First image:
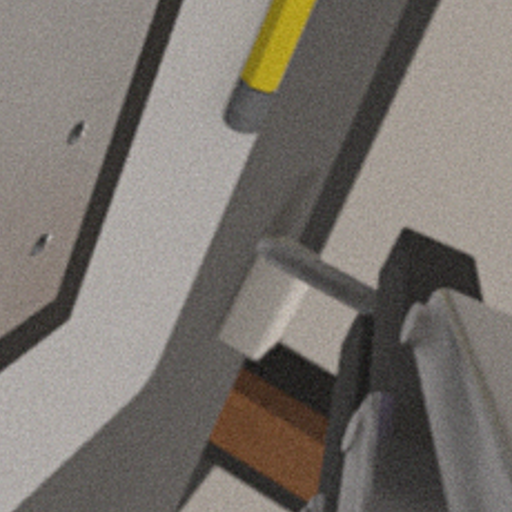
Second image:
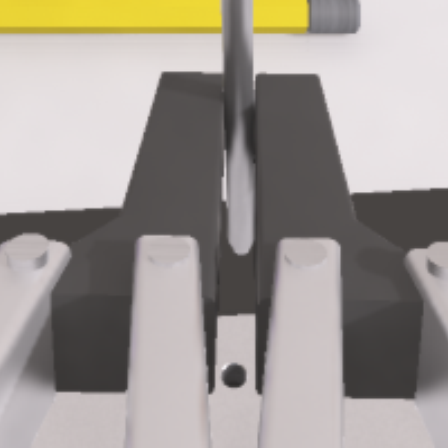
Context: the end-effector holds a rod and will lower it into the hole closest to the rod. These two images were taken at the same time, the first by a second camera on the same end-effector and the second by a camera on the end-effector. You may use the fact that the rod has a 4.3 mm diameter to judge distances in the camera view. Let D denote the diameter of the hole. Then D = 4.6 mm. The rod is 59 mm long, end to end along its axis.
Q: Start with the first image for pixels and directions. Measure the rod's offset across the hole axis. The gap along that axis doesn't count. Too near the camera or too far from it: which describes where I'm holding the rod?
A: Too far from it.

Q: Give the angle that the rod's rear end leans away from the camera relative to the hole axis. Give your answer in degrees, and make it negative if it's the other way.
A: +1.3

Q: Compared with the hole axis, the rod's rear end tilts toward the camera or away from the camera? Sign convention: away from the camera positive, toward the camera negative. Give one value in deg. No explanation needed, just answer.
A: +1.3

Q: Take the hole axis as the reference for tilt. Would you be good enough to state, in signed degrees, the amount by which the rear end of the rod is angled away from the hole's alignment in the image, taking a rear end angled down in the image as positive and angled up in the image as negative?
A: -2.2°

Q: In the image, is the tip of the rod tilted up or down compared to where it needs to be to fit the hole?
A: down
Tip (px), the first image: (260, 243)
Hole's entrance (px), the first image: (77, 132)
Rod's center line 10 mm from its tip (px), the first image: (316, 273)
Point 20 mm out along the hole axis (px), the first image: (181, 193)
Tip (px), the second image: (241, 247)
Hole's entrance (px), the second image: (233, 375)
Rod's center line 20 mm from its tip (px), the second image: (239, 158)
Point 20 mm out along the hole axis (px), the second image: (234, 308)
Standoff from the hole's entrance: 35 mm
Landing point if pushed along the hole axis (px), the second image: (239, 370)
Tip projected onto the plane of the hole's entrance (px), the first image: (78, 136)

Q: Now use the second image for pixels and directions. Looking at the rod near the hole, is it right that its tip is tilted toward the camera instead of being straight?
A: Yes

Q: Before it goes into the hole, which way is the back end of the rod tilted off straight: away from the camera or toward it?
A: The back end is tilted 2.2° away from the camera.
